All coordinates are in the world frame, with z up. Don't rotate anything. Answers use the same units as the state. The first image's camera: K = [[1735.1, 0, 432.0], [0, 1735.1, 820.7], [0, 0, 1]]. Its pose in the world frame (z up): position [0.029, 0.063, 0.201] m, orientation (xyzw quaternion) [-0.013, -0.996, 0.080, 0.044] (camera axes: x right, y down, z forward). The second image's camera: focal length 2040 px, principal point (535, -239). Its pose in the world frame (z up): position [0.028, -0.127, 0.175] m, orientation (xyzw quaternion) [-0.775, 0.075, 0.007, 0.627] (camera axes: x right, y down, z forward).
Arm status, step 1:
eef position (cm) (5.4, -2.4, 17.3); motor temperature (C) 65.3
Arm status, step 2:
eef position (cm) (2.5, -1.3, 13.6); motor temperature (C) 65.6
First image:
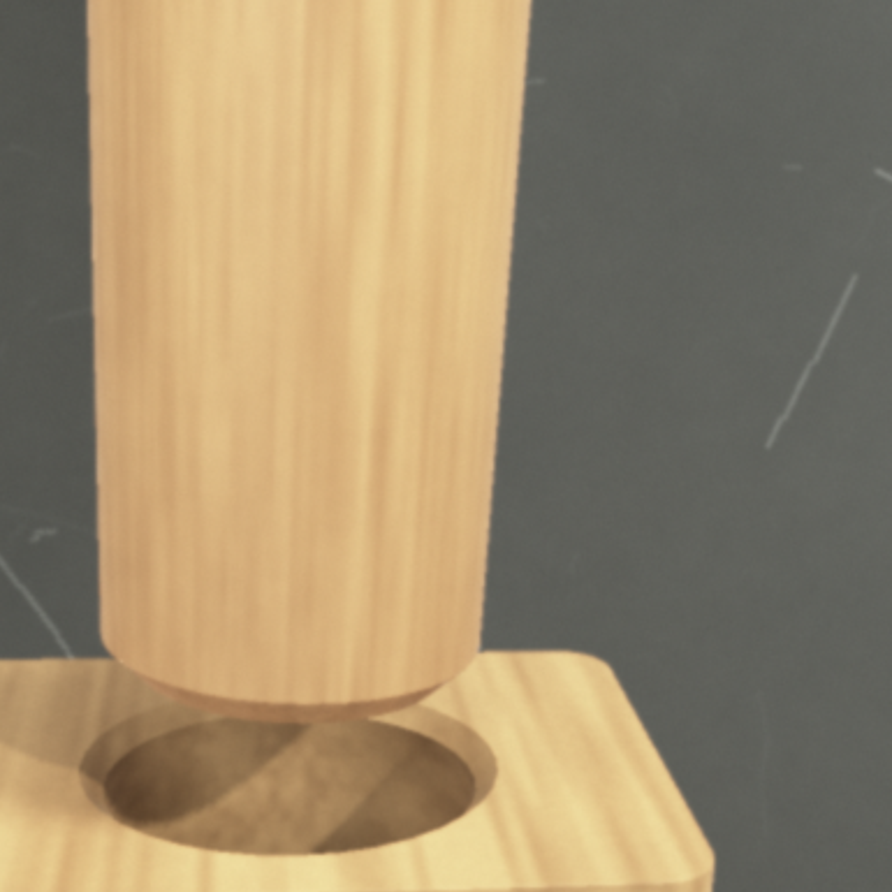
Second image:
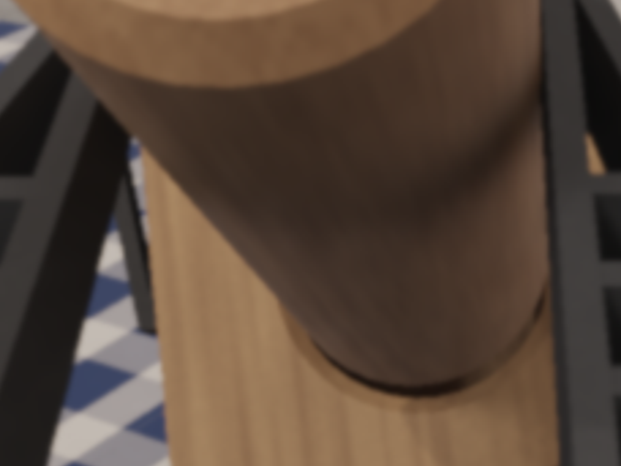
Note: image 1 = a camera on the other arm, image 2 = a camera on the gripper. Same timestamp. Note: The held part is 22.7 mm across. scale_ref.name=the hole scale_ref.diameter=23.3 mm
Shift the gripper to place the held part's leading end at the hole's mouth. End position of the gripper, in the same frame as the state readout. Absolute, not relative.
(2.5, -0.8, 13.2)
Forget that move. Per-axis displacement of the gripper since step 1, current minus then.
(-2.9, 1.1, -3.7)
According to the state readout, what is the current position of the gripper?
(2.5, -1.3, 13.6)
